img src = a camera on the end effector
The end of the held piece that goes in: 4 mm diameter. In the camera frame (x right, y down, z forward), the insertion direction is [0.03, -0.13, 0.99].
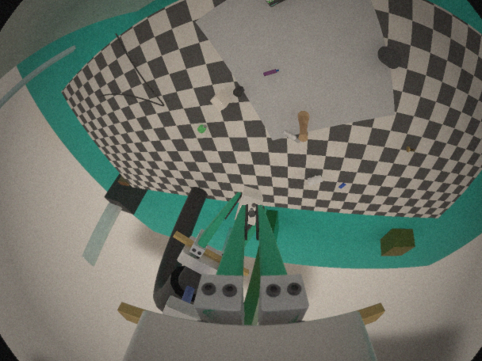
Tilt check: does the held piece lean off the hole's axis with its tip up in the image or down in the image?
Down
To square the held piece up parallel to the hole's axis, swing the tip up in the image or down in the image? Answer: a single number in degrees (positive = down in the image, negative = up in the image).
-8
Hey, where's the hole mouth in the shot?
(254, 205)
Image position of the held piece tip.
(251, 209)
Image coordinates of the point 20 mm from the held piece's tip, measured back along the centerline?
(251, 213)
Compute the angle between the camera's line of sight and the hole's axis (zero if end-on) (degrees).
15°
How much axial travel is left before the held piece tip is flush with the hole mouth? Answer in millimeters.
Hard to tell when looking along the axis: about 7 to 27 mm. A side view would settle it.
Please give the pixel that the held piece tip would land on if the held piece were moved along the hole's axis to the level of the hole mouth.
(251, 206)
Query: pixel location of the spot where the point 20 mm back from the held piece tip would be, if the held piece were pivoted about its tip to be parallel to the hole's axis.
(251, 216)
